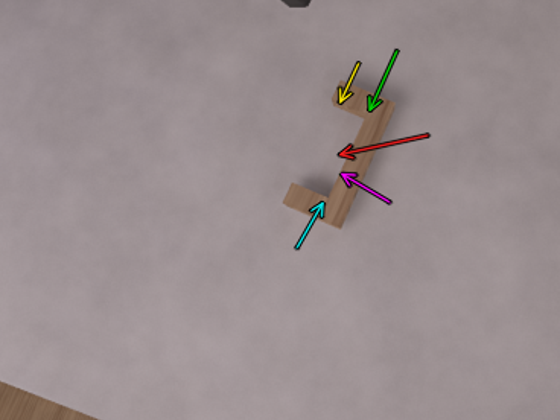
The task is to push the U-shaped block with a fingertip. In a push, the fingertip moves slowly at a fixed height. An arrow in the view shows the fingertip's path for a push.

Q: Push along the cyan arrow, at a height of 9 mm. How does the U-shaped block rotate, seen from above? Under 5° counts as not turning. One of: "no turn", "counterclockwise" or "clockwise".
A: no turn
